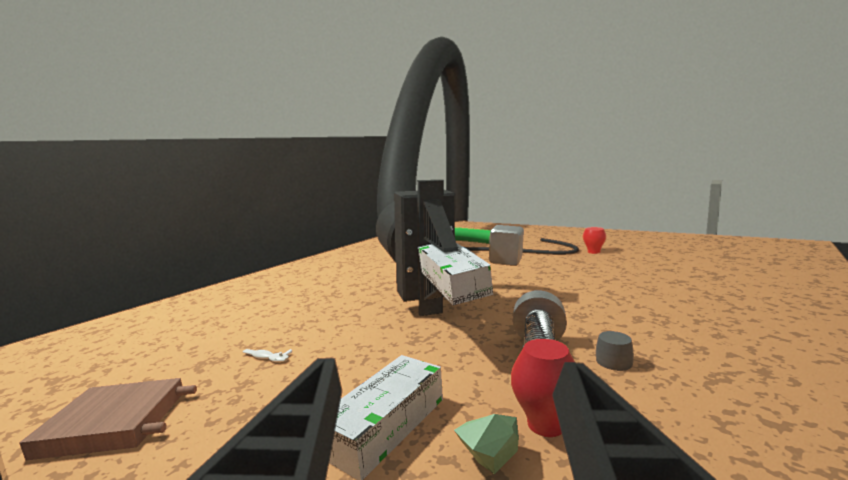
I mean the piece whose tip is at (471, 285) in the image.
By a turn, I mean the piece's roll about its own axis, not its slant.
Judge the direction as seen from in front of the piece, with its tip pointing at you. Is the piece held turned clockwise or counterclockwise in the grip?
counterclockwise
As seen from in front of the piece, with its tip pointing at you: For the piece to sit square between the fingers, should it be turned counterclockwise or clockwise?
clockwise
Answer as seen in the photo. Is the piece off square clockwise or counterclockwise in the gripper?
counterclockwise
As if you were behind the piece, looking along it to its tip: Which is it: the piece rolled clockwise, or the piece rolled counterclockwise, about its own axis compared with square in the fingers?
clockwise
